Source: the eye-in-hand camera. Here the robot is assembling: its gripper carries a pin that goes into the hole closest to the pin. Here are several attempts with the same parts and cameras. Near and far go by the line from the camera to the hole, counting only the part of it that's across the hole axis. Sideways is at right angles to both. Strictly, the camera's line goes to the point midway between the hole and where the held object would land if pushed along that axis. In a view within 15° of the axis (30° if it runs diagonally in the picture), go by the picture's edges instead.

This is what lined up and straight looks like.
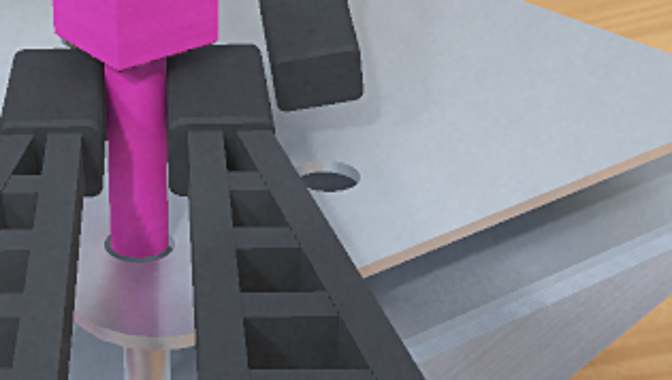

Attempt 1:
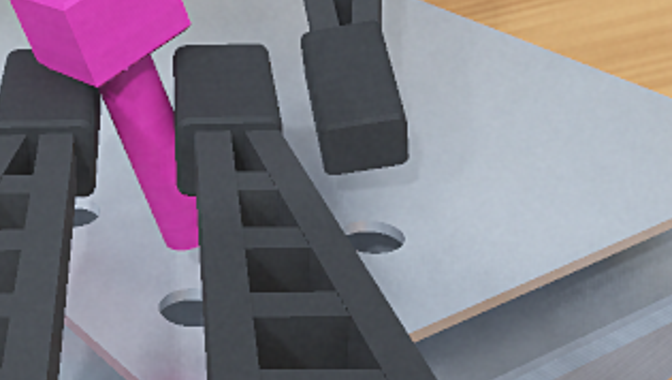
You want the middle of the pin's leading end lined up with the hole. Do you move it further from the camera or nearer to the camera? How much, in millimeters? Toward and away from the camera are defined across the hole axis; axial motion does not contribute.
0 mm
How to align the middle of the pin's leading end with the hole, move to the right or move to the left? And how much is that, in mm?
0 mm
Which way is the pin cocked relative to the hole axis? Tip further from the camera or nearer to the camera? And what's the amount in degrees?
4° further
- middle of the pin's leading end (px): x=192, y=232

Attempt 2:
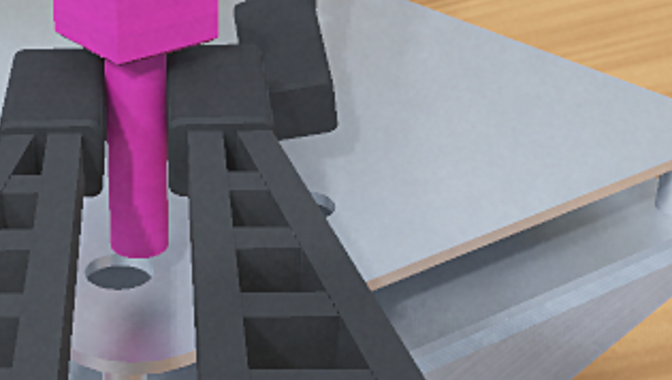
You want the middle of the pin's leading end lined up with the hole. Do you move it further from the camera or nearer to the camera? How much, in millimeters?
3 mm further
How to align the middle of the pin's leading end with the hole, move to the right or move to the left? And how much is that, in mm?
2 mm left
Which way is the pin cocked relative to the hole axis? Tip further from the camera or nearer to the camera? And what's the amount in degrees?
1° nearer
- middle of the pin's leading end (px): x=139, y=244

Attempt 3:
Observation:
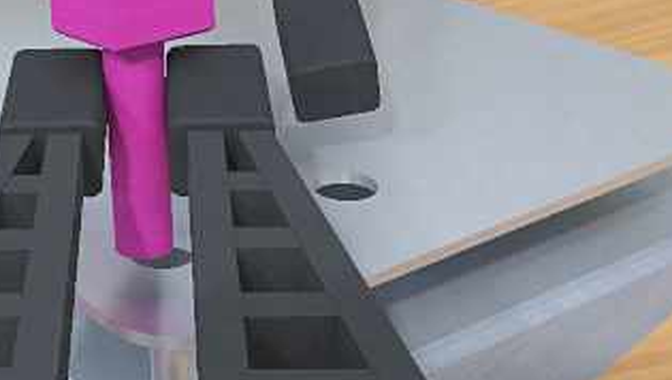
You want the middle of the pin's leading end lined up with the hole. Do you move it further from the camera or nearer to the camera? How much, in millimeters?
4 mm further
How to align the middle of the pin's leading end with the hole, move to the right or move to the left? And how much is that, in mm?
2 mm right
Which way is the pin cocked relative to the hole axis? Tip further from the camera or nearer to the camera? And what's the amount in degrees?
5° nearer
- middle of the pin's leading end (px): x=144, y=247

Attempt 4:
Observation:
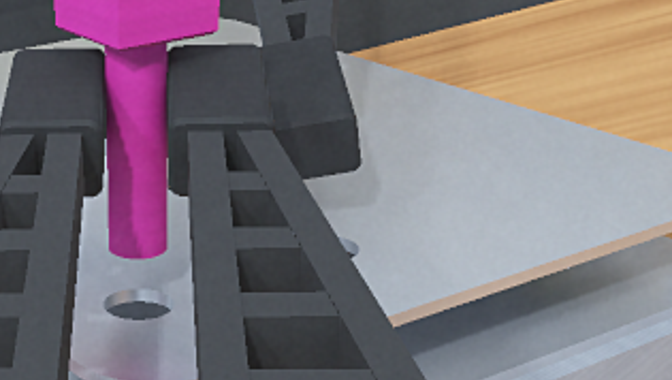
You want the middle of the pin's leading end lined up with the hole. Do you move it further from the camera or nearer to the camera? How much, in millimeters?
0 mm
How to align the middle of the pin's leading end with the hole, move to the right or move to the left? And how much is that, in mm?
0 mm
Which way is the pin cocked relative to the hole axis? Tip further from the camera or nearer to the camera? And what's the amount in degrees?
0°
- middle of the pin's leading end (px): x=137, y=247

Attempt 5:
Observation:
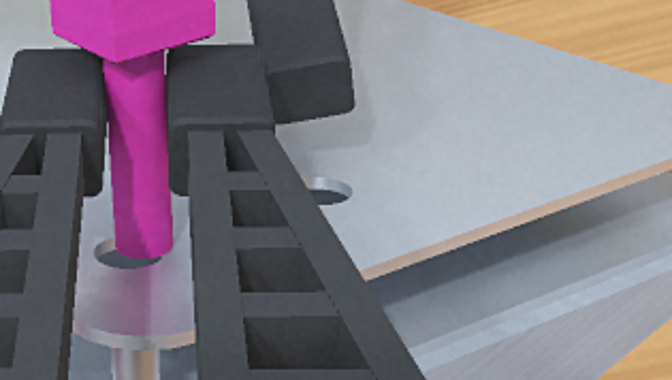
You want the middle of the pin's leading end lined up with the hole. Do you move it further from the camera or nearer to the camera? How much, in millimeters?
1 mm nearer
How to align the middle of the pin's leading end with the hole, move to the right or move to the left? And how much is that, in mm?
2 mm left
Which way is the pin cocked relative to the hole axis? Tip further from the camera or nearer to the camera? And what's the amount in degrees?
1° further
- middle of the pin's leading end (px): x=144, y=244

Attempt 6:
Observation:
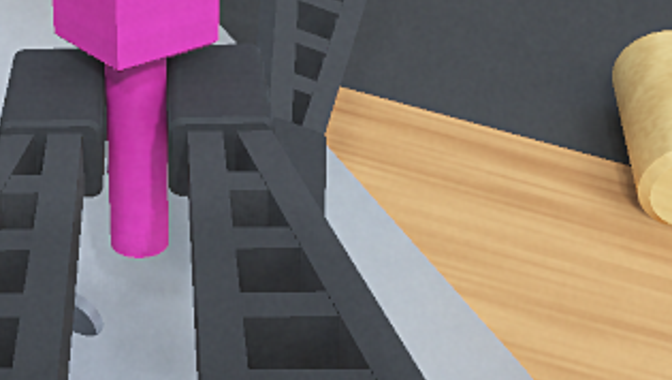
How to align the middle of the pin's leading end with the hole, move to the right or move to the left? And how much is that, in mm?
2 mm left
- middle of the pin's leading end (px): x=139, y=242

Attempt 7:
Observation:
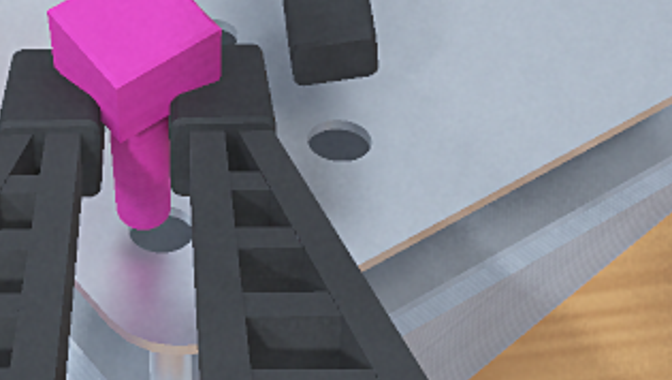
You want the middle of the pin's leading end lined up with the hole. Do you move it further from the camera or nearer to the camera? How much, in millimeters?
0 mm
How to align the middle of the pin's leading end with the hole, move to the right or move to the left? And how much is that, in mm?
2 mm right
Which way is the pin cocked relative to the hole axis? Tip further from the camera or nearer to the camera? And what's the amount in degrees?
13° further
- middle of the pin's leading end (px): x=143, y=206
